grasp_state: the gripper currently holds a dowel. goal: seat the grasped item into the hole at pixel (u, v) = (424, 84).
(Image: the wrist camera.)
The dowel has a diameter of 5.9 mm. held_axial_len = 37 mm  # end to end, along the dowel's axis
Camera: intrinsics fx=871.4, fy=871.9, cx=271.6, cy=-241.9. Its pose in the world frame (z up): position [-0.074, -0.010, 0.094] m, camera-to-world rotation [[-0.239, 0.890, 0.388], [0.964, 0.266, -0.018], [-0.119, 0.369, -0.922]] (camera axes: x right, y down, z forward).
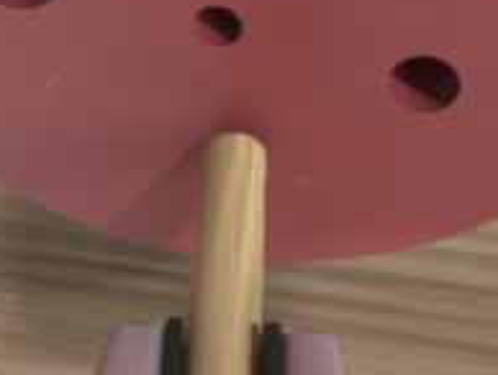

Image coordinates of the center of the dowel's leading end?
(234, 155)
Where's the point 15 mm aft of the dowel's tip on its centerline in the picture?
(224, 315)
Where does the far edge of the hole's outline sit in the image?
(420, 112)
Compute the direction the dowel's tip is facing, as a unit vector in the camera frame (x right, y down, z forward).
[0.01, -0.42, 0.91]
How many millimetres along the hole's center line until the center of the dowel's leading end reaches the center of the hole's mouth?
1.4 mm
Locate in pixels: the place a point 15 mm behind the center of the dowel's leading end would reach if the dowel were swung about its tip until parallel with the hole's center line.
(203, 308)
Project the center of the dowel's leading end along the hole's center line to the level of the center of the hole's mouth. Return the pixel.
(236, 144)
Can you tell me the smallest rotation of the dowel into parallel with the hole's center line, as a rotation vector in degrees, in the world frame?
[7, -1, 0]
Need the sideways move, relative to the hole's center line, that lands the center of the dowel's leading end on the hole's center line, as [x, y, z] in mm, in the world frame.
[-12.9, 14.4, 0.0]
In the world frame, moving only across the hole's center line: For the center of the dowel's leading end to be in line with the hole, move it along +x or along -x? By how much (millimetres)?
-x, 12.9 mm
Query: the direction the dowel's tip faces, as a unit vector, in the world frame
[-0.02, -0.12, -0.99]
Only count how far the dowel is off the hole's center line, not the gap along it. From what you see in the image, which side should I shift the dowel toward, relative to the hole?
The right
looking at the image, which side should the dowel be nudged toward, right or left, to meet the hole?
right
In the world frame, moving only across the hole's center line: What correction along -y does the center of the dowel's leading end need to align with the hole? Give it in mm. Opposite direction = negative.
-14.4
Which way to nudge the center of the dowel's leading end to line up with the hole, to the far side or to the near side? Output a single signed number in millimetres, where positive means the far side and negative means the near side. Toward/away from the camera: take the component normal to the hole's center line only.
-9.8
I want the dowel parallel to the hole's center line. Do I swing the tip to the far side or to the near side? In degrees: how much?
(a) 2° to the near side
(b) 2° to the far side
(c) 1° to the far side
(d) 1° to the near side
b
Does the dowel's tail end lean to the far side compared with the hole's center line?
yes
